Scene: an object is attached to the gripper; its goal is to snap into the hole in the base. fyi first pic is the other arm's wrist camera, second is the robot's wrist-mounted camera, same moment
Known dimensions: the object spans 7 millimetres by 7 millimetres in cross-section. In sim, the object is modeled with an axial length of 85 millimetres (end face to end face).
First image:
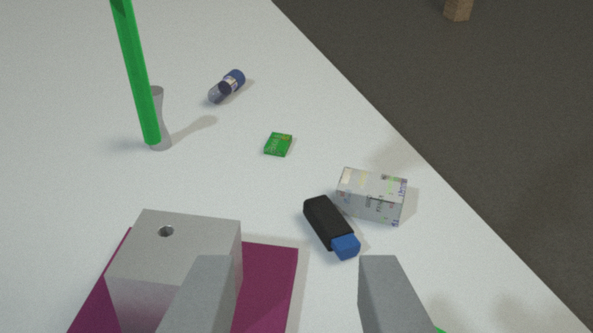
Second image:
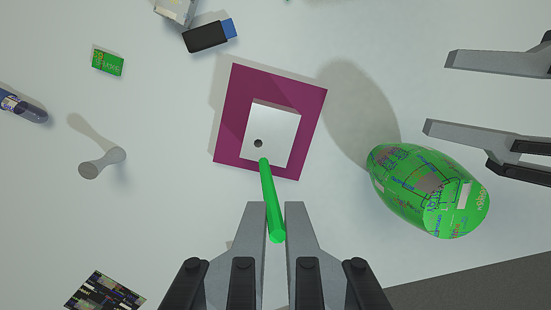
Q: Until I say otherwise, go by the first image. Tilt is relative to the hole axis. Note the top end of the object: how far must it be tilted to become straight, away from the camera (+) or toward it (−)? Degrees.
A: 3°

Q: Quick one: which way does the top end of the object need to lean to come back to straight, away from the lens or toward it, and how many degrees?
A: Away from the lens, 3°

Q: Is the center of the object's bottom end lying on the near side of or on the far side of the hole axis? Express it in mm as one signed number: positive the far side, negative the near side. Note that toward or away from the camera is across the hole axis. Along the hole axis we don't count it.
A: -5.0

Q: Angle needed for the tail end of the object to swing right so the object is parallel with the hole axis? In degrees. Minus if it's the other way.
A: 2

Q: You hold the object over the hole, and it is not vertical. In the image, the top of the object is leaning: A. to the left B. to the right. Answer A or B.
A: A

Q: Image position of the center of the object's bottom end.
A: (153, 140)

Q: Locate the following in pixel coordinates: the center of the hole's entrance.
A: (165, 231)

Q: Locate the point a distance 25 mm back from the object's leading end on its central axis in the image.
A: (141, 92)

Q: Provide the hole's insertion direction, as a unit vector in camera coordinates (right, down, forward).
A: [-0.04, 0.80, 0.60]

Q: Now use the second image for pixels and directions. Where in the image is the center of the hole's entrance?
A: (258, 143)

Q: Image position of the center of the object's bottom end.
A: (263, 161)

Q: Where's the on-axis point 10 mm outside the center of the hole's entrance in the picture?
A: (258, 146)

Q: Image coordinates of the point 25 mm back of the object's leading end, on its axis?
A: (266, 176)

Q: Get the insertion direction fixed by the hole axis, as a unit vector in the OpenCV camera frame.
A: [-0.06, -0.31, 0.95]

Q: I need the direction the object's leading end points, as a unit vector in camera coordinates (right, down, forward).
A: [-0.12, -0.34, 0.93]

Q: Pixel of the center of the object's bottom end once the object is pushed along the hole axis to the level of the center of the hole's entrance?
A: (262, 140)

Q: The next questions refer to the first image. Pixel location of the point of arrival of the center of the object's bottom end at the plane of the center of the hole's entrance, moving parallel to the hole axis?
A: (170, 236)
